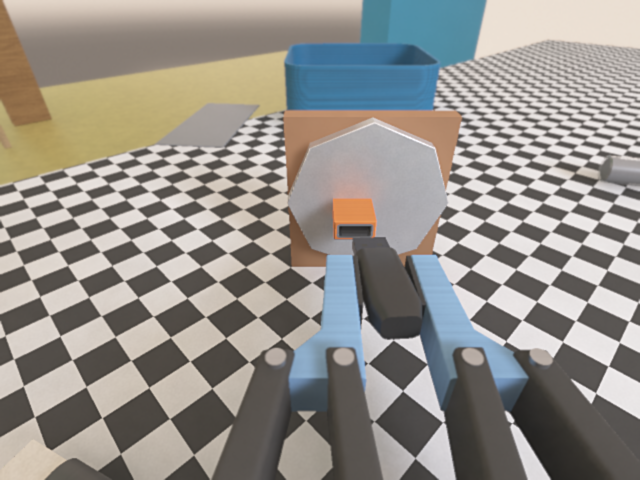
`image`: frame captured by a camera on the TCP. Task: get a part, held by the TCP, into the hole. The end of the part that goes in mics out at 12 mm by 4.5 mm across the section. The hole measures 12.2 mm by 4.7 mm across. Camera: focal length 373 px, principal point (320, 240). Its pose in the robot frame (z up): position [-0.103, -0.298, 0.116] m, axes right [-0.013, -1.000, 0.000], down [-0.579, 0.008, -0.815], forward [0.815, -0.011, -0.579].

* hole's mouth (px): (355, 231)
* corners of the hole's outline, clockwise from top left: (339, 225), (371, 225), (370, 236), (338, 236)
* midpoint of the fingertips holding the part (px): (379, 271)
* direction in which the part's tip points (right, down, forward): [-0.07, -0.48, 0.87]
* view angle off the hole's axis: 34 deg
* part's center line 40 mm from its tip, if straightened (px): (384, 328)
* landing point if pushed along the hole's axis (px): (366, 230)
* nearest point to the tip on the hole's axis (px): (356, 243)

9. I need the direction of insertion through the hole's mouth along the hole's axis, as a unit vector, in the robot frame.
[1.00, -0.01, 0.00]

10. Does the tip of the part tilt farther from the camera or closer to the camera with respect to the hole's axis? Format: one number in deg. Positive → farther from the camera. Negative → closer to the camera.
6

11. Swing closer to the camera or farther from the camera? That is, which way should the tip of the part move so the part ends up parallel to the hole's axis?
closer

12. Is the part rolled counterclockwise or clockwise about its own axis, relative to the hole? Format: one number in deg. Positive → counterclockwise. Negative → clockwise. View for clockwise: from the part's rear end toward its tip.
0

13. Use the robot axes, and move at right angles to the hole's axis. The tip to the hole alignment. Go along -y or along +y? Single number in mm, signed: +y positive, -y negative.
4.3

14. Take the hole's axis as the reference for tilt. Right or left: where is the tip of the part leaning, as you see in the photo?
left

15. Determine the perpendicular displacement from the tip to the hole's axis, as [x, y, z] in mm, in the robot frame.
[0.1, 4.3, -0.3]

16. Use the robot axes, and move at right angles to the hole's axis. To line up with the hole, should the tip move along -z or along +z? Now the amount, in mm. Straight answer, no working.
-z, 0.3 mm

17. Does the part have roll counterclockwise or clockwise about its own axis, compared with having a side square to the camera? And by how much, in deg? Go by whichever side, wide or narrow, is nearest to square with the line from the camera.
clockwise, 21 deg
